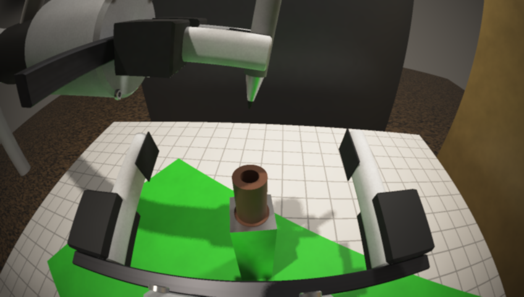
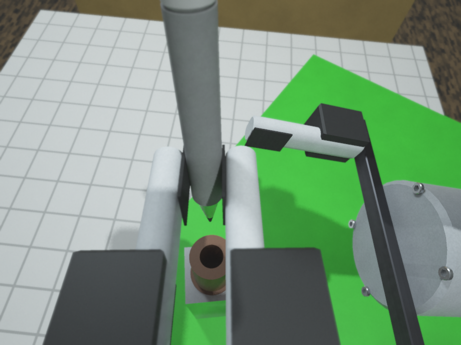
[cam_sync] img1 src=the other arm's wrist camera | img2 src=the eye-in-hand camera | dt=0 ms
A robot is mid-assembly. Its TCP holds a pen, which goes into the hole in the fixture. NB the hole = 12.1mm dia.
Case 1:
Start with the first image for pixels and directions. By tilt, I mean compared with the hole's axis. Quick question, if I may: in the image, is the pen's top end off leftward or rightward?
It is off 10° rightward.
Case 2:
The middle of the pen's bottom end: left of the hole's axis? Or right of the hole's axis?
Right
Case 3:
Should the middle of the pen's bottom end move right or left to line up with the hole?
Left
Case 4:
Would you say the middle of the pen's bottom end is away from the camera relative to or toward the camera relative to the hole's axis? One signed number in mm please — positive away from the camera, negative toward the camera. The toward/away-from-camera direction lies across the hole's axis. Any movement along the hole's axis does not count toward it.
-0.1
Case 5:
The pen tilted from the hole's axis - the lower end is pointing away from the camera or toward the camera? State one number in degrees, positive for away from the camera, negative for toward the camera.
-2
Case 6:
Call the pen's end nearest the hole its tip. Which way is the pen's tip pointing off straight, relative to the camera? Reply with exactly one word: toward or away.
toward
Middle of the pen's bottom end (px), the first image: (249, 108)
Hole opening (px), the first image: (249, 176)
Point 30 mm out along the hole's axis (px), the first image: (247, 136)
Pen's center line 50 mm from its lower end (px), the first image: (267, 5)
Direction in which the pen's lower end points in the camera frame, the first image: [-0.18, 0.81, 0.56]
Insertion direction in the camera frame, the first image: [0.00, 0.80, 0.60]
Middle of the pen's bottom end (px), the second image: (210, 220)
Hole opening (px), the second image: (211, 256)
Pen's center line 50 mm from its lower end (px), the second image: (200, 118)
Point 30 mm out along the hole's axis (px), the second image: (210, 238)
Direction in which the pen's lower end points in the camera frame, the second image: [0.00, 0.64, 0.77]
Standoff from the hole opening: 46.8 mm
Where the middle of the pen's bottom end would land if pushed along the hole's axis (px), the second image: (211, 253)
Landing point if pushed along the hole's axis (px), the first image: (252, 176)
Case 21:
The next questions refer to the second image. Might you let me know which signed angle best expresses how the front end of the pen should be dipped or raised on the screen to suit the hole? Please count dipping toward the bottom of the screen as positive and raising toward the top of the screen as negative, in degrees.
-10°
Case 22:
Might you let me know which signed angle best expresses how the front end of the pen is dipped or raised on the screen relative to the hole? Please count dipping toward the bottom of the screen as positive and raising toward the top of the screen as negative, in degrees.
+10°
